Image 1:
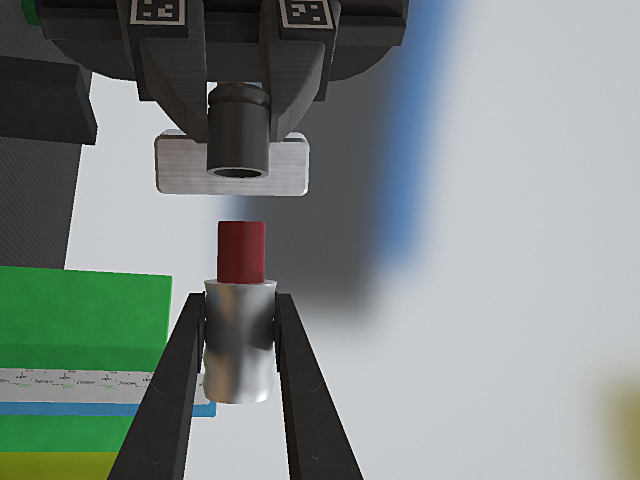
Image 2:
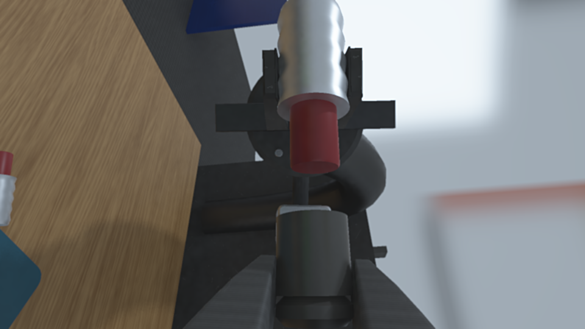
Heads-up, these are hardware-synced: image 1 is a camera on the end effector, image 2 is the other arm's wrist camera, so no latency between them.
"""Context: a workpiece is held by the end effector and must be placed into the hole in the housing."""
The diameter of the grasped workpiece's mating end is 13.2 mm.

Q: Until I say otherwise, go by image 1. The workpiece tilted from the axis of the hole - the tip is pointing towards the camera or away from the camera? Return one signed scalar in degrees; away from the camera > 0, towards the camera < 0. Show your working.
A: If it were straight, the workpiece would be seen about 84° from end-on
It's seen about 89° from end-on
Its back end leans 89 - 84 = 5° away from the camera, so its tip points towards the camera
Answer: -5

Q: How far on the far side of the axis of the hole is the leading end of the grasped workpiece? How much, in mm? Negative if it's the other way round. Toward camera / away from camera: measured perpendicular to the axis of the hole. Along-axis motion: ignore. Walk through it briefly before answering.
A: Tip at [241, 221], hole at [237, 173]
Gap along the axis ≈ 13.8 mm
Pushed straight in, it lands at [242, 172]
Its miss has a component of 0.8 px towards the camera
Scale that way ≈ 0.66 px/mm
Offset = 0.8 / 0.66 = 1.2 mm
Answer: -1.2
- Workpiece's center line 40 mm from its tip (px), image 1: [239, 363]
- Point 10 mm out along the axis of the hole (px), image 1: [237, 208]
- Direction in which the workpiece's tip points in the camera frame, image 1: [0.02, -1.00, -0.02]
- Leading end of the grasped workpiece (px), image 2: [315, 167]
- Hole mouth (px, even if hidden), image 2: [311, 218]
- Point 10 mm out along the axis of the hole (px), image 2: [310, 179]
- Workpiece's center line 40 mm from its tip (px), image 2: [310, 40]
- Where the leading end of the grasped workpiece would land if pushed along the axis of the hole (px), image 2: [316, 218]

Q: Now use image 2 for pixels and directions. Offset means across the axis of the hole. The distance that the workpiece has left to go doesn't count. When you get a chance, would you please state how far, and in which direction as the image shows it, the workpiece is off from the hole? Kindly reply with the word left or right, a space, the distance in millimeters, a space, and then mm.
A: right 1.3 mm
